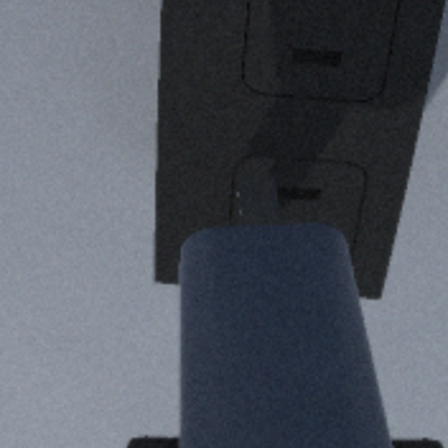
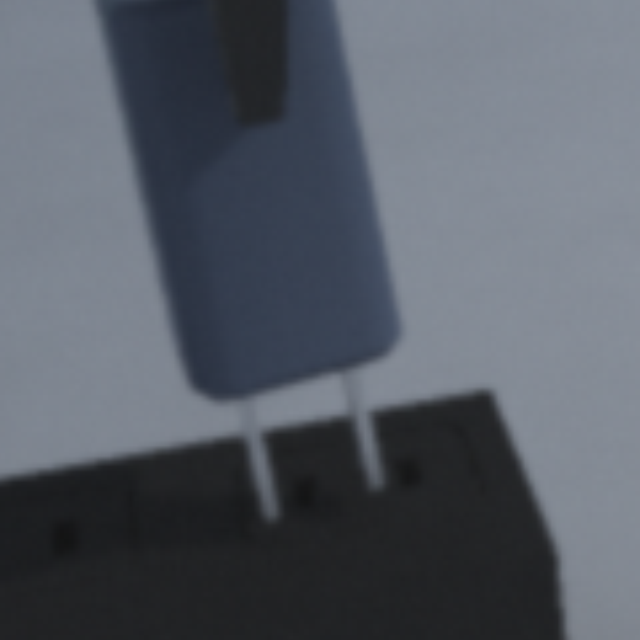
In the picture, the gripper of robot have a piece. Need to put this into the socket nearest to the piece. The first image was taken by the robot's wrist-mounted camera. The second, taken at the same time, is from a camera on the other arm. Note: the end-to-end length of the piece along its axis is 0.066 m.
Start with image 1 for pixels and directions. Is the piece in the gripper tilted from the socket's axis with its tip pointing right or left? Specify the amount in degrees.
left, 5.4 degrees

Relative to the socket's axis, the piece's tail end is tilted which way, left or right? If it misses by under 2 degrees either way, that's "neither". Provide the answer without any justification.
right

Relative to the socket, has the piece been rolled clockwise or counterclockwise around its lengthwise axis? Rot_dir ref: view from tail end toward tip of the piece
counterclockwise

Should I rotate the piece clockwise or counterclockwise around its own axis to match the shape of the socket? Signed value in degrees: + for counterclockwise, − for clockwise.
-5.2

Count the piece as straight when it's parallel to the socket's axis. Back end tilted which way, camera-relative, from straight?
Toward the camera.

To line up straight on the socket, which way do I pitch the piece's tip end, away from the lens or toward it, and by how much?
Toward the lens, 3.8°

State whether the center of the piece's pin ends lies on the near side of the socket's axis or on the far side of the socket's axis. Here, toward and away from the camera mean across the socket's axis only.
near side

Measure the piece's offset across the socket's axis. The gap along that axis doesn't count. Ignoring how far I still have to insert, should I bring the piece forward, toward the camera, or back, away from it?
I should bring it back.

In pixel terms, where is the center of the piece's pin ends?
(256, 207)

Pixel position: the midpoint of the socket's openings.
(294, 219)

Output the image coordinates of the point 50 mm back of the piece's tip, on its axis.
(280, 433)

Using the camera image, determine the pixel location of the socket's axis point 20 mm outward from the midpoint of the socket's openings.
(294, 301)

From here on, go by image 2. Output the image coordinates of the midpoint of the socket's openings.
(357, 481)

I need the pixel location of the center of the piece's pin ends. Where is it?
(321, 496)

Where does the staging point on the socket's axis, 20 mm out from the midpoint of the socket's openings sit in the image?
(338, 334)

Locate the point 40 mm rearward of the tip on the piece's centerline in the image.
(252, 181)

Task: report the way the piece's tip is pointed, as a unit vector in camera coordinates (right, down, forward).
[0.16, 0.96, 0.22]

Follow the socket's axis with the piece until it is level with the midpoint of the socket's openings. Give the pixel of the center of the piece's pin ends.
(324, 516)

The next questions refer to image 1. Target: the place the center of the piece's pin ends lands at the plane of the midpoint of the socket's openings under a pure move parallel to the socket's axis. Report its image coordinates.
(257, 196)

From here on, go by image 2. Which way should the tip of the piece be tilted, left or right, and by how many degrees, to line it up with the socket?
Left, 4.4 degrees

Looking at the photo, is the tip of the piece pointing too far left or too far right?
It's pointing too far right.

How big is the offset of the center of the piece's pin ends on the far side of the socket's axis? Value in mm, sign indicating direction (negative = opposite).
-7.4
